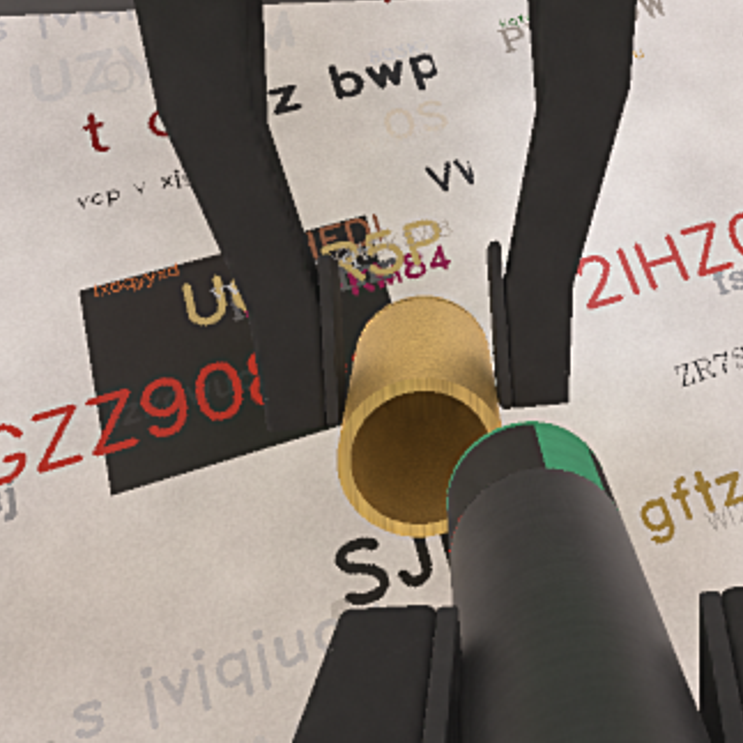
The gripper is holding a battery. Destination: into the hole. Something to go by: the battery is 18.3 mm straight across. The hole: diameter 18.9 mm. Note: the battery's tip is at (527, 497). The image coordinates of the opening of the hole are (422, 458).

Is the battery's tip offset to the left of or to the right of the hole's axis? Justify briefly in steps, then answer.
Tip at (527, 497), hole at (422, 458)
Gap along the axis ≈ 27.7 mm
Pushed straight in, it lands at (511, 414)
Its miss has a component of 92.9 px to the right
Scale that way ≈ 7.49 px/mm
Offset = 92.9 / 7.49 = 12.4 mm
Answer: Right
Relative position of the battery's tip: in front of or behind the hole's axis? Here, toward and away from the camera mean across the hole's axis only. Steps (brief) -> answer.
Tip at (527, 497), hole at (422, 458)
Gap along the axis ≈ 27.7 mm
Pushed straight in, it lands at (511, 414)
Its miss has a component of 33.1 px toward the viewer
Scale that way ≈ 7.06 px/mm
Offset = 33.1 / 7.06 = 4.7 mm
Answer: In front
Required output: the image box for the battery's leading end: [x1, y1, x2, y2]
[446, 420, 606, 573]
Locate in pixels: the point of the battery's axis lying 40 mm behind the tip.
(568, 683)
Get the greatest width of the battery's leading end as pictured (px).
162 px
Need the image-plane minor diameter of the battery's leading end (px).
150 px
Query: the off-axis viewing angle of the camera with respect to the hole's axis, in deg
22°
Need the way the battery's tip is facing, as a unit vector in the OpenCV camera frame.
[-0.17, -0.13, 0.98]
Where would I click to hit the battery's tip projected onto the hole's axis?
(421, 550)
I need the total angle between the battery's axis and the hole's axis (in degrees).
1°
